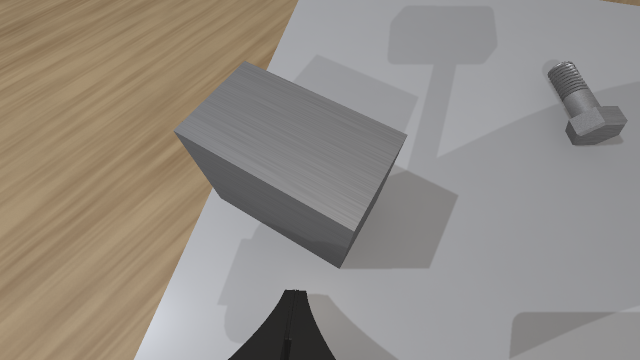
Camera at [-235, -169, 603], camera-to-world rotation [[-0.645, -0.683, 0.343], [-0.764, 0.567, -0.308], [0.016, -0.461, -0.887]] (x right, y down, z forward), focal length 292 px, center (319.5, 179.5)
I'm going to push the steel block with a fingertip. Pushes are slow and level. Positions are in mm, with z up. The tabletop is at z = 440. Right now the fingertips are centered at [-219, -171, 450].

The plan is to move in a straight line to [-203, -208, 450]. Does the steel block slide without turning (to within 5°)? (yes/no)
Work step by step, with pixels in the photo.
The push goes from [295, 301] to [332, 228].
In the photo, it goes mostly up.
The center of mass is at [295, 172]. Projected to the push's height, it's at [297, 192].
The push's line passes right of the center of mass.
Pushing up, right of the center of mass, turns it counterclockwise.
Answer: no

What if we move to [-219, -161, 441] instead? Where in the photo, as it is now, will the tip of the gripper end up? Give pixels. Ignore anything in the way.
[281, 317]
